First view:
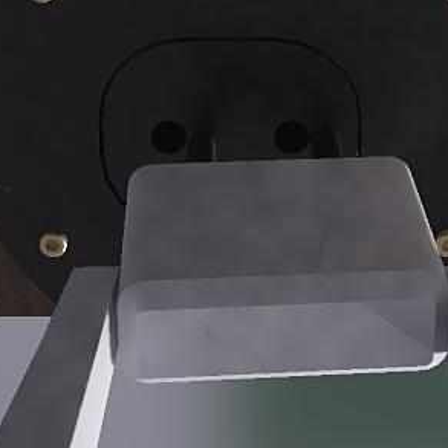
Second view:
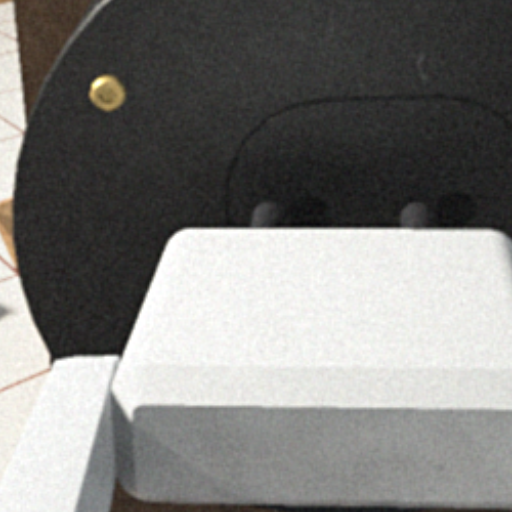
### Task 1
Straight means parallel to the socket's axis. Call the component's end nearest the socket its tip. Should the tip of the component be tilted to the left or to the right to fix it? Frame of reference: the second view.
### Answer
The tip should be tilted to the left.
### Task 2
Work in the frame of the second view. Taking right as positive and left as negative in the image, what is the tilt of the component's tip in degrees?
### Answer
3.8°
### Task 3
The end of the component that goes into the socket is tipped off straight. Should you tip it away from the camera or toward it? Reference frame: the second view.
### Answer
toward
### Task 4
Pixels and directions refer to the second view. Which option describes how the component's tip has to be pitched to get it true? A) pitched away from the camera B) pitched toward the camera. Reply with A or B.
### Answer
B
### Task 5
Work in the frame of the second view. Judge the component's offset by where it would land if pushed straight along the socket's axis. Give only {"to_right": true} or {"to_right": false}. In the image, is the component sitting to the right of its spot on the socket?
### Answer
{"to_right": false}
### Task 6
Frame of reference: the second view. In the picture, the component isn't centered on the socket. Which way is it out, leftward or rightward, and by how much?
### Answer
Leftward, 5.0 mm
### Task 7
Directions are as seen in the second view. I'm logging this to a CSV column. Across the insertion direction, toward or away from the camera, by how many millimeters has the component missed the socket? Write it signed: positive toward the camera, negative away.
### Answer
0.9
